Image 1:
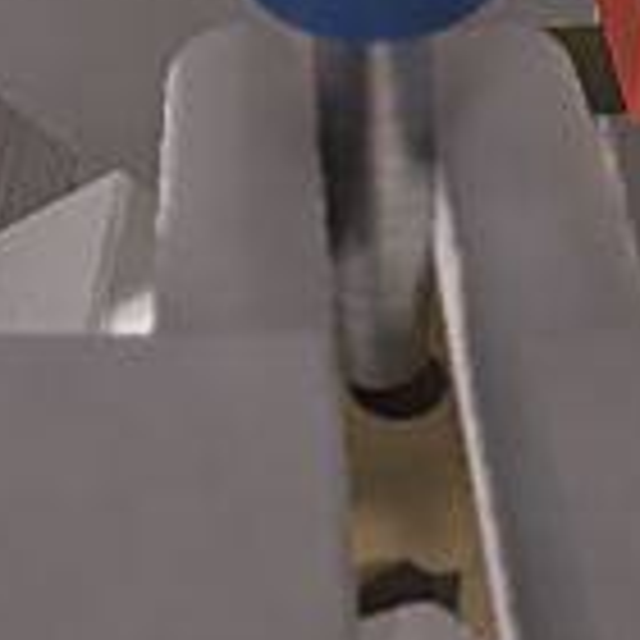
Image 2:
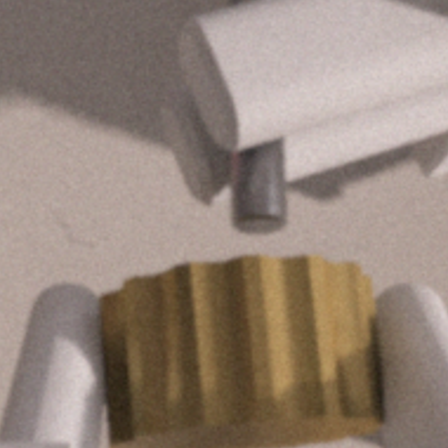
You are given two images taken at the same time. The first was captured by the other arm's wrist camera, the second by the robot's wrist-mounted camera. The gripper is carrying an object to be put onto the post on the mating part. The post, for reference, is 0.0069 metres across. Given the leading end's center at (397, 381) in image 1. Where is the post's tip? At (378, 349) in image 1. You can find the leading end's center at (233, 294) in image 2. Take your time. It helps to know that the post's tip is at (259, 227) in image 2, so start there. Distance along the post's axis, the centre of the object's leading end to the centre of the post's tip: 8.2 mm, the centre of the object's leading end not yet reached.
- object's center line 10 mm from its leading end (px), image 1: (396, 465)
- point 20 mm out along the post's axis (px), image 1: (379, 504)
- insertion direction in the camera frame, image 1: [-0.06, -0.64, -0.76]
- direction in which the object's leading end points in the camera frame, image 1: [-0.05, -0.70, -0.71]
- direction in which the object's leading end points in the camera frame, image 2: [-0.08, -0.98, 0.20]
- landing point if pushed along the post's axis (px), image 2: (232, 230)
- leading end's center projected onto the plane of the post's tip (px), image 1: (397, 313)
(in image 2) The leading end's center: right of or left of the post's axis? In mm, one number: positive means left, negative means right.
+3.2
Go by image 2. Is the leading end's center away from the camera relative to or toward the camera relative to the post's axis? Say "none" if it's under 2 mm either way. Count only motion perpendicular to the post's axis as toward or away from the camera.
none
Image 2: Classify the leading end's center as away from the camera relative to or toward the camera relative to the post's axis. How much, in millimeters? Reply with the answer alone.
0.8 mm away
